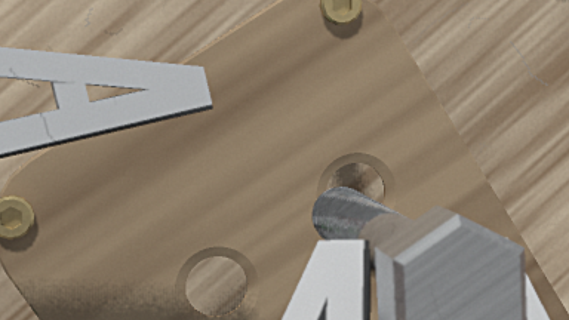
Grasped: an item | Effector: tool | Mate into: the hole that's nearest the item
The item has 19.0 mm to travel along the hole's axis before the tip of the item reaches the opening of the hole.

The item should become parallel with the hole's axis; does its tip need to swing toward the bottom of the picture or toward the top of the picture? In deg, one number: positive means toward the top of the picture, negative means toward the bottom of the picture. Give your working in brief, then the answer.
Tip at (338, 214)
50 mm back along its center line: (442, 280)
If it were straight, that would be at (445, 294)
The difference has a component of 14.4 px toward the top of the picture
At about 10.26 px/mm, that's 14.4 / 10.26 = 1.4 mm
Its tail end leans asin(1.4 / 50) = 2° that way, so its tip points toward the bottom of the picture
So: 2
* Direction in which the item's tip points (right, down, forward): [-0.23, -0.07, 0.97]
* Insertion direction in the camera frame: [-0.23, -0.10, 0.97]
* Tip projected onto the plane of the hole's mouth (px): (313, 195)
